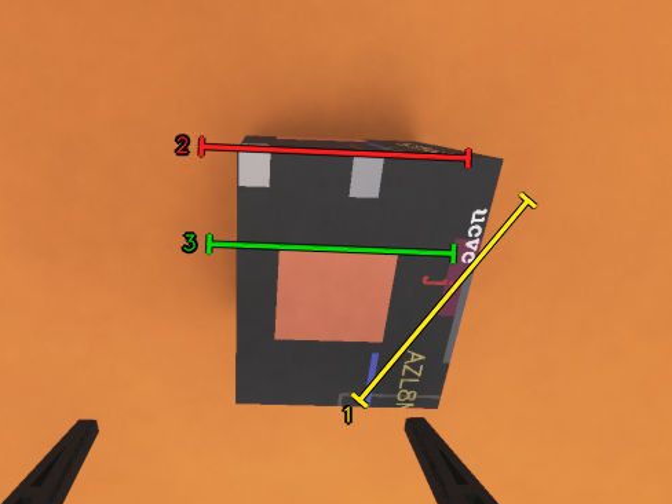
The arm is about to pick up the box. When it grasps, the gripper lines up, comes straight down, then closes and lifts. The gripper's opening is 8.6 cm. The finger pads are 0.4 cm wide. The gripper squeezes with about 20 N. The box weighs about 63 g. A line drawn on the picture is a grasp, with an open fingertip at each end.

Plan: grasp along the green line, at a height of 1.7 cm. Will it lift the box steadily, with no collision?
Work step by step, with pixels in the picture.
Open fingertips: [209, 243] and [453, 253]
Way in: clear.
The fingers overlap it by 4.4 cm from their tips.
Width at the pads: 5.9 cm
Once gripped, the pads press on it head-on.
Weight: about 63 g
Center of mass: [334, 261], 0.1 cm horizontally from the middle of where it's gripped
The pads can hold that.
Answer: Yes.
